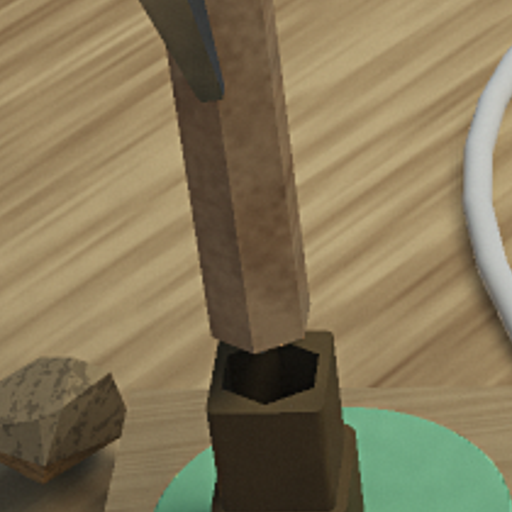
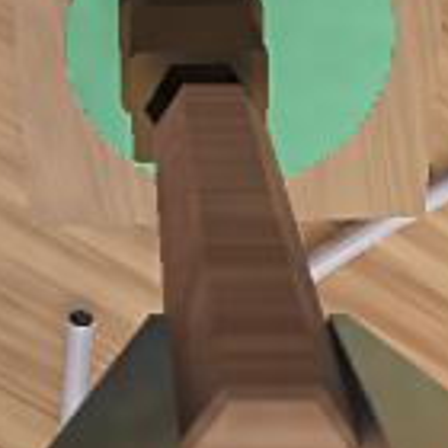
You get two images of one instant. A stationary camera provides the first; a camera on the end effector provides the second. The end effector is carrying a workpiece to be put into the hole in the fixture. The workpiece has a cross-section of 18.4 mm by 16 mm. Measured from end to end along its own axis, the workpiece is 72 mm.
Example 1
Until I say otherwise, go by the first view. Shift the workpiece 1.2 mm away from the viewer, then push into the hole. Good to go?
No. That move goes the wrong way. Shift the workpiece 1.2 mm toward the viewer. Then slide it straight in.
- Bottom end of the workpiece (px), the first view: [261, 325]
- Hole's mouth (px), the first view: [270, 371]
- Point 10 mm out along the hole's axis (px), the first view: [264, 325]
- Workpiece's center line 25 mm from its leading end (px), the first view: [244, 203]
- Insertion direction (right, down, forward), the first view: [0.03, 0.70, 0.72]
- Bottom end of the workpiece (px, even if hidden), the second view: [210, 128]
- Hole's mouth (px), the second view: [199, 108]
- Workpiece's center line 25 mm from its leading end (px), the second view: [224, 209]
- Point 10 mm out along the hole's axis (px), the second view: [204, 135]
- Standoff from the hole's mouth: 9.1 mm
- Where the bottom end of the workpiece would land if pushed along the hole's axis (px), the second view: [206, 104]
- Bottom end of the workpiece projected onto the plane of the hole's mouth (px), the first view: [267, 367]

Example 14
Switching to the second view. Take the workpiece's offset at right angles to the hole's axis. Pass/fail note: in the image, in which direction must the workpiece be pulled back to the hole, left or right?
Left
